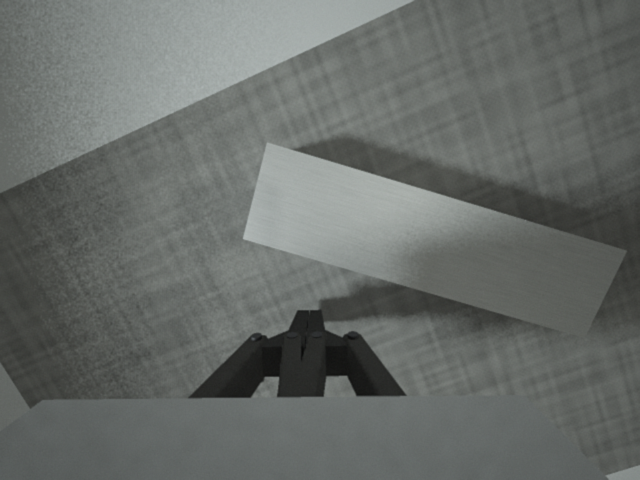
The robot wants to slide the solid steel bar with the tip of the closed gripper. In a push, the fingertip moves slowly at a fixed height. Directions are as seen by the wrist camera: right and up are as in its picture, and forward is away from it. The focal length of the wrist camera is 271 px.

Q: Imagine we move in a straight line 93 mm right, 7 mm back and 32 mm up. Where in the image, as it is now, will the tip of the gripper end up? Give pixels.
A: (489, 264)

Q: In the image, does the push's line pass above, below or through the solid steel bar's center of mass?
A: Below it

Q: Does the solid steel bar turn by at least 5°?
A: Yes
